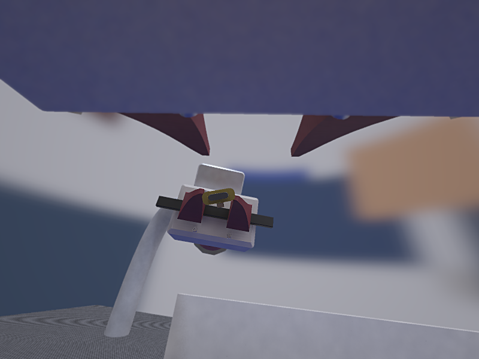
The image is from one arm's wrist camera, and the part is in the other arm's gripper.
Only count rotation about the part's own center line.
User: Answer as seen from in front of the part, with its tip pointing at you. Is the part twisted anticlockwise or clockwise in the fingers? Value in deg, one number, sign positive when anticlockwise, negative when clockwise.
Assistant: +21
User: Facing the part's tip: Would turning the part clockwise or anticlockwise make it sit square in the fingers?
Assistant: clockwise
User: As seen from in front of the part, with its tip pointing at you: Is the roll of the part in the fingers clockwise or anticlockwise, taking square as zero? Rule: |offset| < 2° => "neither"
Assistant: anticlockwise
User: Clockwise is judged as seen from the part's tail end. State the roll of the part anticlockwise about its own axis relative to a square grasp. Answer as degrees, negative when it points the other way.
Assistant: -21
